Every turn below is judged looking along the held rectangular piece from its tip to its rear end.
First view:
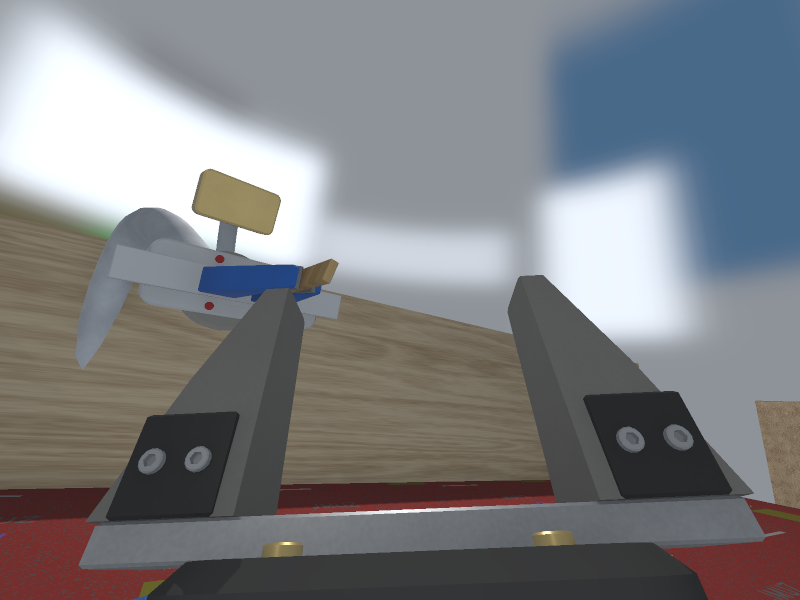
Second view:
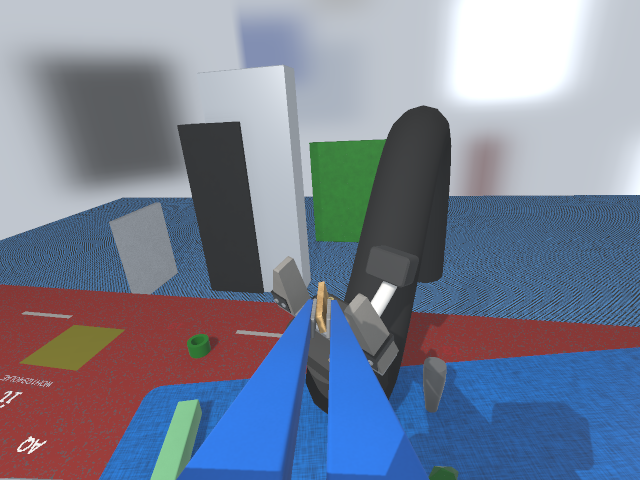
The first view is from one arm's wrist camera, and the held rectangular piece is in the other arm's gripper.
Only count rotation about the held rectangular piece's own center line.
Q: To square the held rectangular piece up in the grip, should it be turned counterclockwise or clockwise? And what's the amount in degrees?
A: counterclockwise, 15°
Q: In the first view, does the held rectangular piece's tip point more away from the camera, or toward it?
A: toward
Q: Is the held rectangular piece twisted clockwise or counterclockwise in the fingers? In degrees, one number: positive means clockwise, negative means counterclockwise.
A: +15
